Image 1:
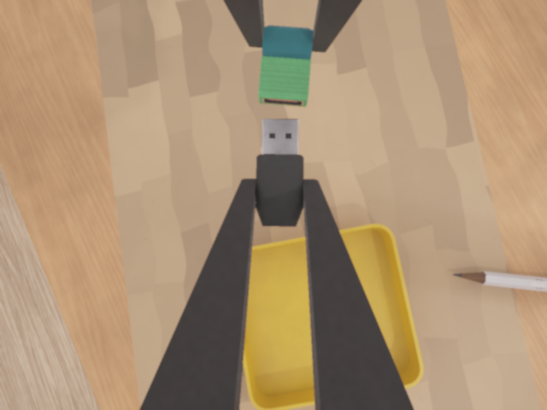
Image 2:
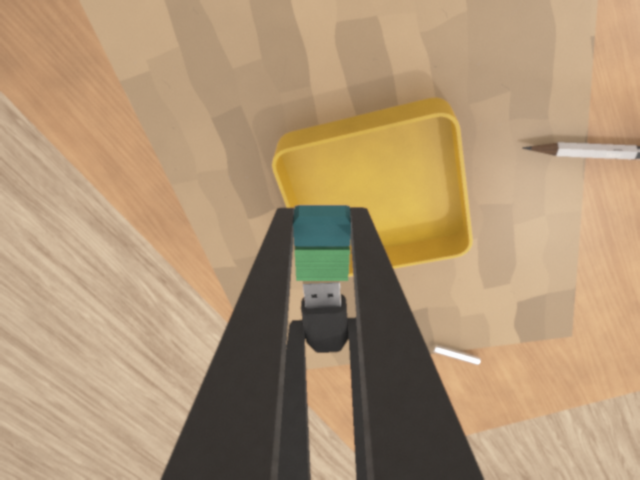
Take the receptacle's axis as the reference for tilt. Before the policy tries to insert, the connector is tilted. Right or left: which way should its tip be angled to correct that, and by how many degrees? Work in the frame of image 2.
Right, 4 degrees
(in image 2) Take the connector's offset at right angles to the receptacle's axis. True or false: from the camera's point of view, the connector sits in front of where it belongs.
False
